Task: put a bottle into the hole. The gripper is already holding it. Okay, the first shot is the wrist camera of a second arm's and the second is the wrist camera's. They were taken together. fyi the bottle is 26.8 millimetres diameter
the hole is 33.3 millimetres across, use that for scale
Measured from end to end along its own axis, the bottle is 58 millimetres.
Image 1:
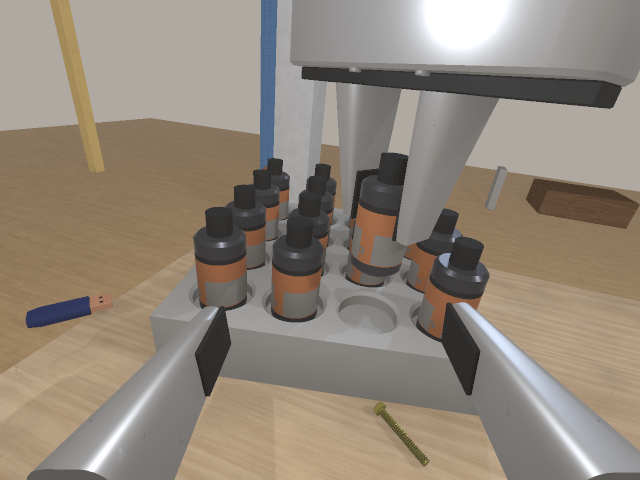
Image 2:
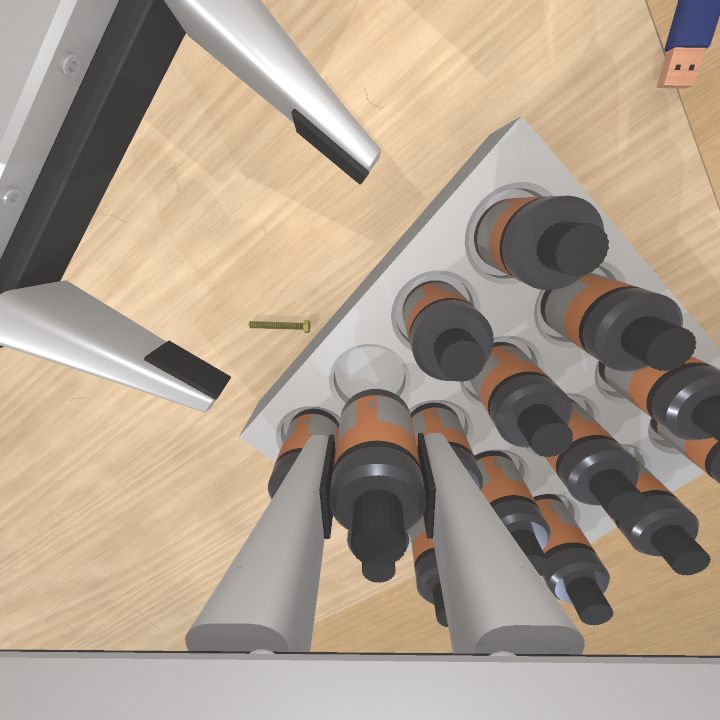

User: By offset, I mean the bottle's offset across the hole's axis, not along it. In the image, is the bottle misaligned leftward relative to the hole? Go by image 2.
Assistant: No
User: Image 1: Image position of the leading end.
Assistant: [374, 265]
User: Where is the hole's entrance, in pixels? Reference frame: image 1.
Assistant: [368, 310]
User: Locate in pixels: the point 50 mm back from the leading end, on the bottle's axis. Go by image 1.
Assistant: [392, 172]
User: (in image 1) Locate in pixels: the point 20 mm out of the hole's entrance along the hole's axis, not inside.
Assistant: [373, 280]
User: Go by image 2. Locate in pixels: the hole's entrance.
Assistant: [369, 382]
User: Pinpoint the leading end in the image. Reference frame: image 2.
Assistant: [375, 417]
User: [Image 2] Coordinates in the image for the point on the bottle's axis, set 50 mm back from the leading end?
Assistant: [377, 520]
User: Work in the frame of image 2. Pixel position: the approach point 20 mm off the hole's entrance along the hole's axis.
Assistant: [369, 404]
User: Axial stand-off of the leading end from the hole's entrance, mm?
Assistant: 28.3 mm
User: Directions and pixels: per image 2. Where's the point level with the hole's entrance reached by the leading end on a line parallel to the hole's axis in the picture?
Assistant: [374, 383]
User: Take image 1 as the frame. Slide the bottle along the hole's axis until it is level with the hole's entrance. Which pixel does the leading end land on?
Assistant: [366, 307]
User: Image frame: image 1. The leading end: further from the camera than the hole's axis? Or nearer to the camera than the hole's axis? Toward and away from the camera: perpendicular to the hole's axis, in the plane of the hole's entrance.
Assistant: Further
